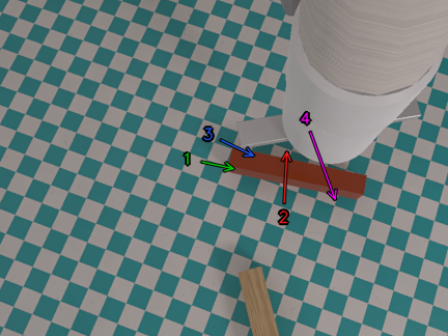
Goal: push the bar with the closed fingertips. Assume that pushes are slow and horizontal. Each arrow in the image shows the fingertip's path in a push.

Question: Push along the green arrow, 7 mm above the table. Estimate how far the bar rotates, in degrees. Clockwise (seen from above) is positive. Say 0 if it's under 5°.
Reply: 0
